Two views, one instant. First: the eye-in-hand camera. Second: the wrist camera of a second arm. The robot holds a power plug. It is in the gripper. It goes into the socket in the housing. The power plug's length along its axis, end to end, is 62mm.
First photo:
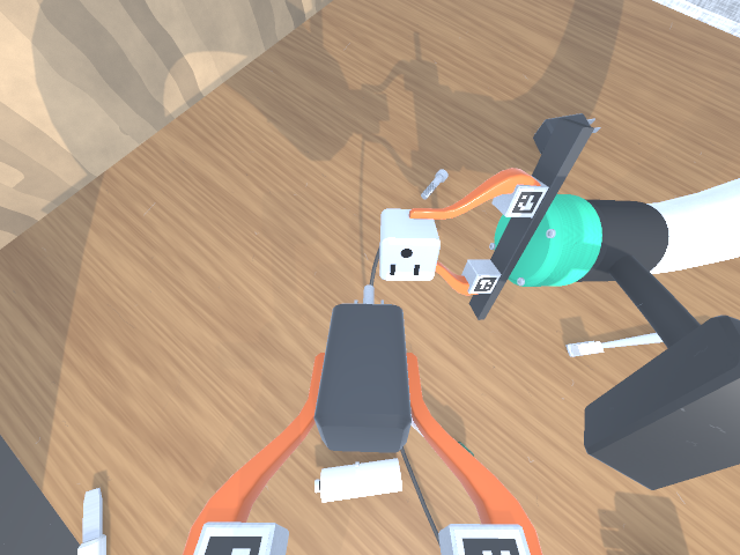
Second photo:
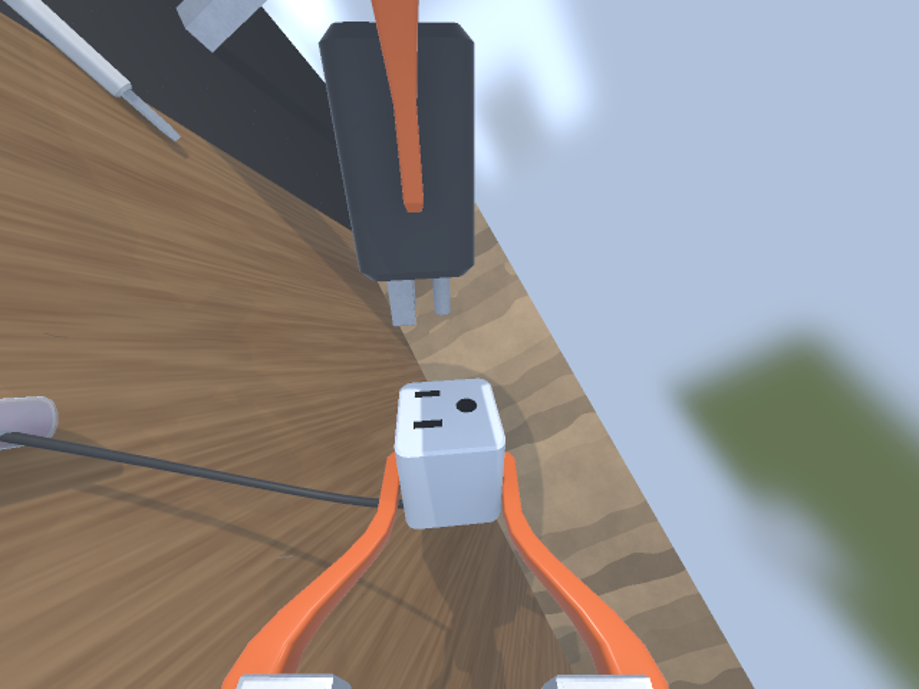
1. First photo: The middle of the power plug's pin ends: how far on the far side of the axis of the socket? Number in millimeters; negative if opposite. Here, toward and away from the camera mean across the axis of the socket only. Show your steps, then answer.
The first photo: tip at x=369, y=296, socket at x=405, y=262
The second photo: tip at x=422, y=314, socket at x=445, y=406
Let g be the gap along the axis, d the offset away from the first photo's camera, and s the offset to the right in the first photo
s ≈ -18.6 mm
In the first photo it looks 14.3 mm out along the axis: 0.63 g + 0.77 d + 0.08 s = 14.3
In the second photo it looks -5.6 mm across the axis (right is positive): -1.0 d + 0.1 s = -5.6
Solving: g = 20.5 mm, d = 3.7 mm
Answer: +3.7

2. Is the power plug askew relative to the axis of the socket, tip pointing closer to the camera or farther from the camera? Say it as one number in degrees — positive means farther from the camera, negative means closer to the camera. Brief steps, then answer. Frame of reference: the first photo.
If it were straight, the power plug would be seen about 46° from end-on
It's seen about 46° from end-on
Its tail end leans 46 - 46 = 0°
Answer: 0

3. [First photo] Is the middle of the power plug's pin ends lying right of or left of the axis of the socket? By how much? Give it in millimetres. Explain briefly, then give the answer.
Tip at x=369, y=296, socket at x=405, y=262
Gap along the axis ≈ 20.6 mm
Pushed straight in, it lands at x=370, y=268
Its miss has a component of 35.2 px left
Scale that way ≈ 1.9 px/mm
Offset = 35.2 / 1.9 = 18.5 mm
Answer: Left, 18.5 mm
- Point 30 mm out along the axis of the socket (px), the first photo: x=410, y=305
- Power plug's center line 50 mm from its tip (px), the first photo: x=364, y=402
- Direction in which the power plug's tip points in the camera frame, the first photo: [0.03, -0.67, 0.74]
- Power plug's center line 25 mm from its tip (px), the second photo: x=415, y=226
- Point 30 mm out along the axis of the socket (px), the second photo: x=441, y=310
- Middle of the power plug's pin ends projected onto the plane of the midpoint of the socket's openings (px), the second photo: x=427, y=370
